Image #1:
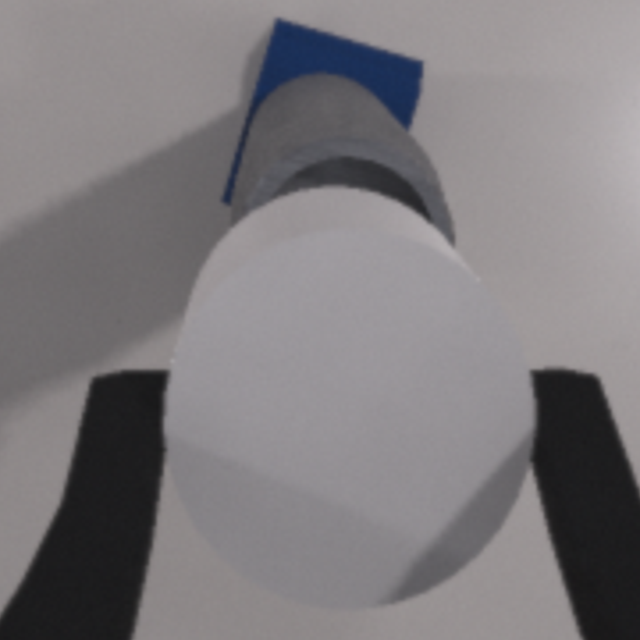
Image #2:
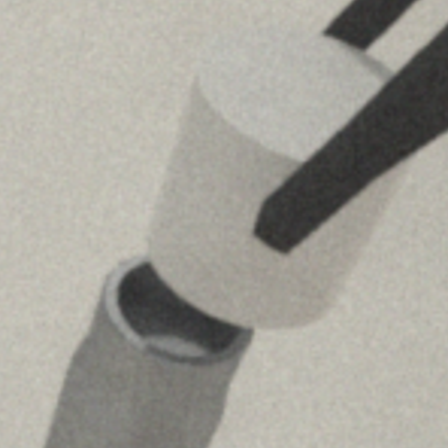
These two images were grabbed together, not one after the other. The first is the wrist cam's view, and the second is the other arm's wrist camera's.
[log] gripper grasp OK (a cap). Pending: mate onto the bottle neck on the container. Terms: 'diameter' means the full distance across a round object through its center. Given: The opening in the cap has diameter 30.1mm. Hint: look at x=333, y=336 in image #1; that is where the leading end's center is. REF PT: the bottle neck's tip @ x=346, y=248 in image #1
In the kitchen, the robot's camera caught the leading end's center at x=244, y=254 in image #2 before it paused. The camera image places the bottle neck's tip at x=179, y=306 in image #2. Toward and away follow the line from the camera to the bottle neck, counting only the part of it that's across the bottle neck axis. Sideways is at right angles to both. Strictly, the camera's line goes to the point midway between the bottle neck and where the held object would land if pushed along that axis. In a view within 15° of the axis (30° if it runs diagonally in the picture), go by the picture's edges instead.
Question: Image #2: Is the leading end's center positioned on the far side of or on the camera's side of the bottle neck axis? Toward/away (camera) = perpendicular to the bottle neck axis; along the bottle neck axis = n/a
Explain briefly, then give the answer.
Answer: Leading end at x=244, y=254, bottle neck at x=179, y=306
Gap along the axis ≈ 17.6 mm
Pushed straight on, it lands at x=211, y=327
Its miss has a component of 7.4 px towards the camera
Scale that way ≈ 3.91 px/mm
Offset = 7.4 / 3.91 = 1.9 mm
=> Camera's side
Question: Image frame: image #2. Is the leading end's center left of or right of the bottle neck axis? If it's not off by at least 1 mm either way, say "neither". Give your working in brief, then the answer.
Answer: Leading end at x=244, y=254, bottle neck at x=179, y=306
Gap along the axis ≈ 17.6 mm
Pushed straight on, it lands at x=211, y=327
Its miss has a component of 38.0 px right
Scale that way ≈ 5.69 px/mm
Offset = 38.0 / 5.69 = 6.7 mm
=> Right
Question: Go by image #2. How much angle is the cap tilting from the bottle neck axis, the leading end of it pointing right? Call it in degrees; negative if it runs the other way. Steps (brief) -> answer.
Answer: Leading end at x=244, y=254
20 mm back along its center line: x=288, y=152
If it were straight, that would be at x=290, y=154
The difference has a component of 2.7 px left
At about 6.88 px/mm, that's 2.7 / 6.88 = 0.4 mm
Its back end leans asin(0.4 / 20) = 1° that way, so its leading end points right
=> 1
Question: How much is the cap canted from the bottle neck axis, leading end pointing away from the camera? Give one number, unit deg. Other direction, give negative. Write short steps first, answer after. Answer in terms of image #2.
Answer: If it were straight, the cap would be seen about 51° from end-on
It's seen about 52° from end-on
Its back end leans 52 - 51 = 1° away from the camera, so its leading end points towards the camera
=> -1
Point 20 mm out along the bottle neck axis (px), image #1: x=354, y=282
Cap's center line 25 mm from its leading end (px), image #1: x=347, y=401
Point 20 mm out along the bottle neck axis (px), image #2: x=214, y=220
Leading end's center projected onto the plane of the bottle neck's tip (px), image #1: x=328, y=299
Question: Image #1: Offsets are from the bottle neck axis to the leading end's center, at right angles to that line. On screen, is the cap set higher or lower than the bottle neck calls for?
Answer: lower
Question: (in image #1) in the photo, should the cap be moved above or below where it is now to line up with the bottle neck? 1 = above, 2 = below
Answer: 1
